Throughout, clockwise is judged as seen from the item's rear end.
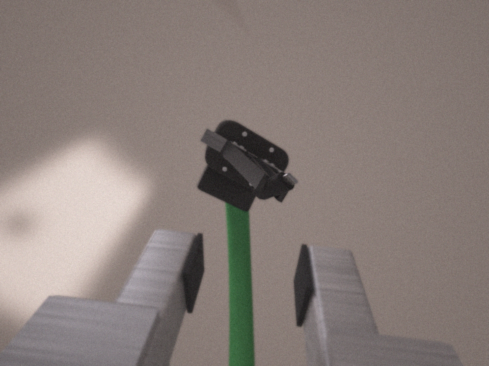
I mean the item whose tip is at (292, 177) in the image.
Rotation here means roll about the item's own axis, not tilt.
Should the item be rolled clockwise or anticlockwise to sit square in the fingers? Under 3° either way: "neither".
Clockwise
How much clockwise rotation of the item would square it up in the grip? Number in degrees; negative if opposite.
16
